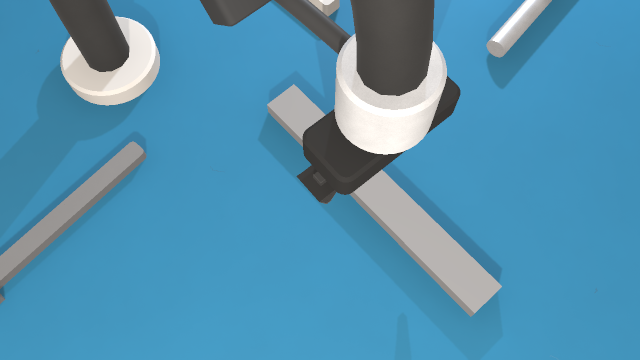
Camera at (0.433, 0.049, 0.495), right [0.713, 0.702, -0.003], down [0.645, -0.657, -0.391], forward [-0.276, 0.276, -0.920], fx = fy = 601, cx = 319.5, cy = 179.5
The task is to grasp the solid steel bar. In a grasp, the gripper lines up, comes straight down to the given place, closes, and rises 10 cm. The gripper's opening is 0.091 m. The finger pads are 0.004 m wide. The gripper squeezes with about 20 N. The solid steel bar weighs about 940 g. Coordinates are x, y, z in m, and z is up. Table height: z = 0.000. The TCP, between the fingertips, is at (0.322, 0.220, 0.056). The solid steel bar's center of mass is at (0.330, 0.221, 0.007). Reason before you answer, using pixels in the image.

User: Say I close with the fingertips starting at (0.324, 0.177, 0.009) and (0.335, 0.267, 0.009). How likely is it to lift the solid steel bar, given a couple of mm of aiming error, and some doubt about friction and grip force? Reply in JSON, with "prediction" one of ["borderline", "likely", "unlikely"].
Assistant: Open fingertips: (336, 222) and (415, 161)
Their height above the table: 0.009 m
Way in: clear.
The fingers overlap it by 0.005 m from their tips.
Width at the pads: 0.032 m
Once gripped, the pads press on it head-on.
Weight: about 940 g
Center of mass: (376, 192), 0.001 m horizontally from the middle of where it's gripped
The pads can hold that.
Answer: {"prediction": "likely"}
